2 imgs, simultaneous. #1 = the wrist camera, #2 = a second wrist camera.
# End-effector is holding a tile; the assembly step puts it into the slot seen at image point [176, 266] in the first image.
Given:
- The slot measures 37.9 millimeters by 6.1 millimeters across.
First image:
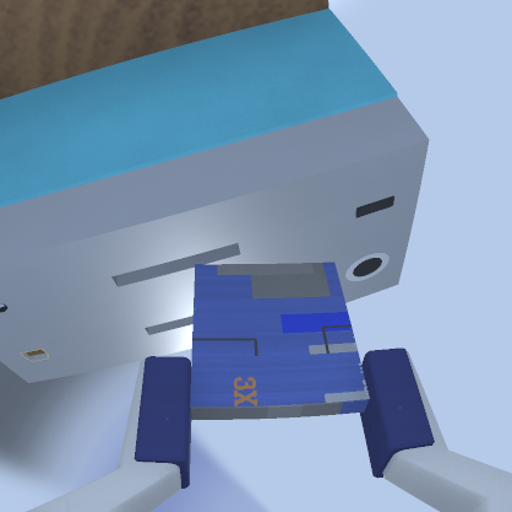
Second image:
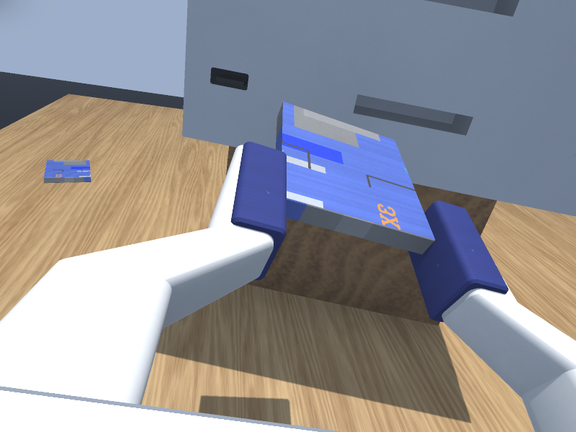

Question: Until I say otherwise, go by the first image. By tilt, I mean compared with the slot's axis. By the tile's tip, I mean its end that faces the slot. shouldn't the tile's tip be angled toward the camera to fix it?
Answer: yes

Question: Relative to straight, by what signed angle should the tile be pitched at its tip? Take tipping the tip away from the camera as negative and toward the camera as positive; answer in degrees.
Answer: +15°

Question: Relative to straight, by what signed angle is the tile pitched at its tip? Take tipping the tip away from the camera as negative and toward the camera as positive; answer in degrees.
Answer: -15°

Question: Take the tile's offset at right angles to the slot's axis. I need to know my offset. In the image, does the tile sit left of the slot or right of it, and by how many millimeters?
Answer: Right of it, 23.4 mm

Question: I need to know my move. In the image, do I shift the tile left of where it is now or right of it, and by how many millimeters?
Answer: Left of it, 23.4 mm

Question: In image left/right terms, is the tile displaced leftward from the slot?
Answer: No

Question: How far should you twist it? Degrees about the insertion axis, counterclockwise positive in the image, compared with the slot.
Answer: +11

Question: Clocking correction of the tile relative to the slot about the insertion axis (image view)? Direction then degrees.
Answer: CCW 11 deg

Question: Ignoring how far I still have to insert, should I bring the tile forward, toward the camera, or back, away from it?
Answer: I should bring it back.

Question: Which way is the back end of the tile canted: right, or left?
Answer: It's canted left.

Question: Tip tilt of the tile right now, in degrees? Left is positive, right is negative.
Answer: -10°

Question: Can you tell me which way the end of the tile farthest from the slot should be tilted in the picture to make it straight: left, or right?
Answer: Right
